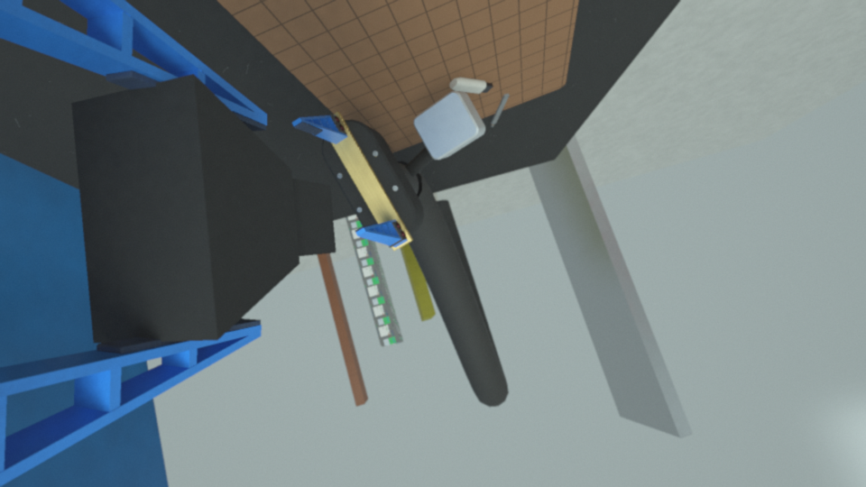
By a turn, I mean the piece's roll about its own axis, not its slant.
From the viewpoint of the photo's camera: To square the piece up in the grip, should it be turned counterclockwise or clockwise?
Clockwise
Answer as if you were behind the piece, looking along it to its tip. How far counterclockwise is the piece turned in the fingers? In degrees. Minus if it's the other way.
5.3
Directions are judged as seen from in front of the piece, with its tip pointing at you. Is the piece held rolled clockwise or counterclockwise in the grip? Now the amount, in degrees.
Clockwise, 5.3°
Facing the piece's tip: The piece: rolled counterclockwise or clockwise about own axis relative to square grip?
Clockwise
